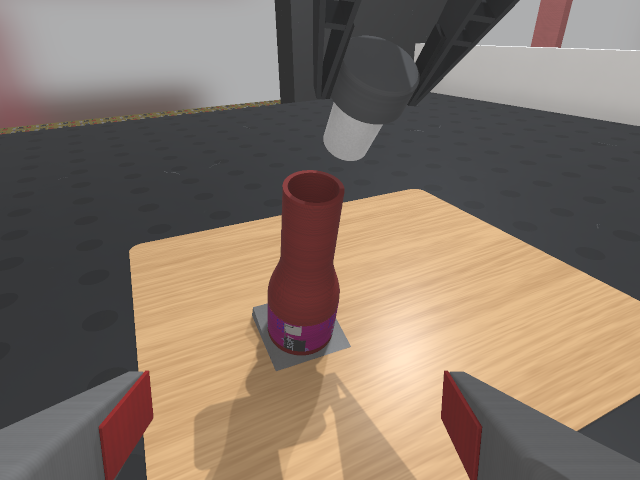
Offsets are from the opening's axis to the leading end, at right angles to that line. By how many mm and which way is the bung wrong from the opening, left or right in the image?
10 mm right
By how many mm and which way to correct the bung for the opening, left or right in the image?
10 mm left
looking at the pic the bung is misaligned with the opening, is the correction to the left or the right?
to the left
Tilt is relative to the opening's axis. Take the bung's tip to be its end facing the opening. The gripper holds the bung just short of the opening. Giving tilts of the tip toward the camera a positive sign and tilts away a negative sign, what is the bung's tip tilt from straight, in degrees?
-18°
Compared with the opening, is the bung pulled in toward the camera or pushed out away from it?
Pushed out
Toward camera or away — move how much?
17 mm toward the camera.
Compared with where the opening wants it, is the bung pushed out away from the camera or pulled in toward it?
Pushed out
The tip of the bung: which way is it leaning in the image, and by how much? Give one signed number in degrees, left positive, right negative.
11°
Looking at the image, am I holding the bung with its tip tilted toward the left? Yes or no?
Yes
